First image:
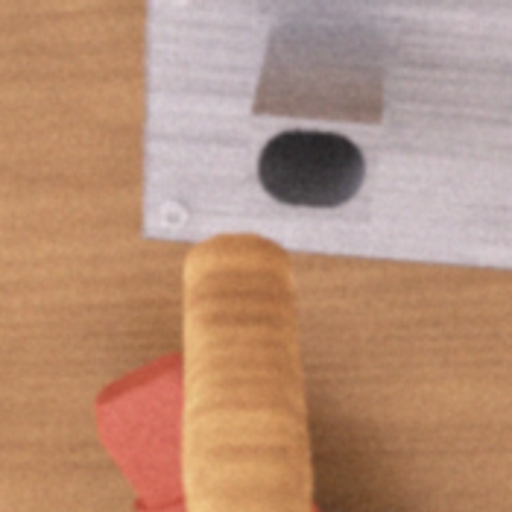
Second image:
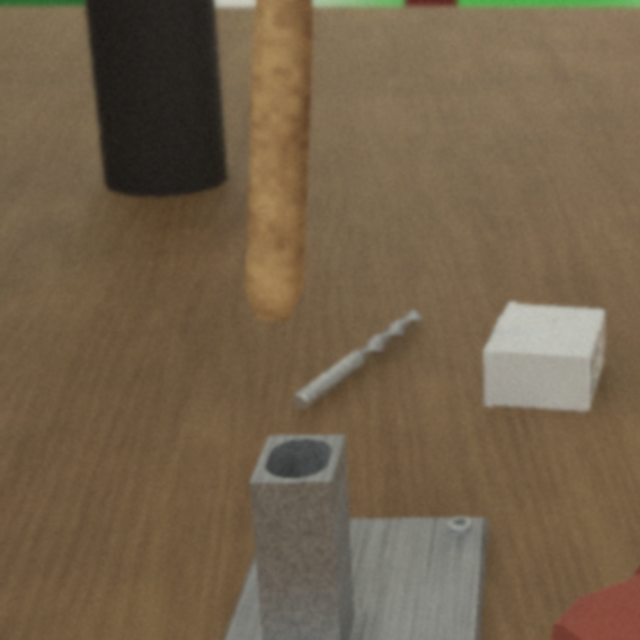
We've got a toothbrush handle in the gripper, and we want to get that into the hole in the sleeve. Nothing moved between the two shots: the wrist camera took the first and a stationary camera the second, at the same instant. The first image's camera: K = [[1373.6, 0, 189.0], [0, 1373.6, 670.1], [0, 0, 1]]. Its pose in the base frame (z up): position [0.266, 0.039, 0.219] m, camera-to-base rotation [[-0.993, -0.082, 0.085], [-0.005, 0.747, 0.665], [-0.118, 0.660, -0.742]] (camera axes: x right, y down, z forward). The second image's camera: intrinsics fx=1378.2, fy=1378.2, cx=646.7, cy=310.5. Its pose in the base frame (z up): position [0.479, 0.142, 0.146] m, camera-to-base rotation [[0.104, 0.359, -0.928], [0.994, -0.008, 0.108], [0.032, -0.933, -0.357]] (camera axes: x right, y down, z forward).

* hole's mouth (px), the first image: [311, 169]
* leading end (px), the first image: [236, 251]
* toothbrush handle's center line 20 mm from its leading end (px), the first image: [241, 347]
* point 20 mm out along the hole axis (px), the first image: [302, 234]
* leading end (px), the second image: [274, 314]
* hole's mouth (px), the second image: [299, 458]
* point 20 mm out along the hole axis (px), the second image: [291, 346]
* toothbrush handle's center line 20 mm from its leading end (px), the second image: [278, 185]
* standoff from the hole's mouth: 28.2 mm
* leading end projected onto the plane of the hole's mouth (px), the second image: [285, 478]
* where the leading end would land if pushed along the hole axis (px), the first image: [256, 157]
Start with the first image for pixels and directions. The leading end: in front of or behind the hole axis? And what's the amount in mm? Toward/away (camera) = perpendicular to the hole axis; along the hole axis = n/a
0.3 mm in front
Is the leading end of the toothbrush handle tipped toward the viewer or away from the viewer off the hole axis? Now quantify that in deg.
3.5° toward
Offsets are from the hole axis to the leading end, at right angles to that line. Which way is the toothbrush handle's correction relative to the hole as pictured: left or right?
Right
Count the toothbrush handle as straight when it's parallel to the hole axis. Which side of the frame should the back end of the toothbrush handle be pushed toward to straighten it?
Left
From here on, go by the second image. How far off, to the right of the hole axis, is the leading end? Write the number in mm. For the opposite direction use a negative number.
-2.3
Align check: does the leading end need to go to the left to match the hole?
no
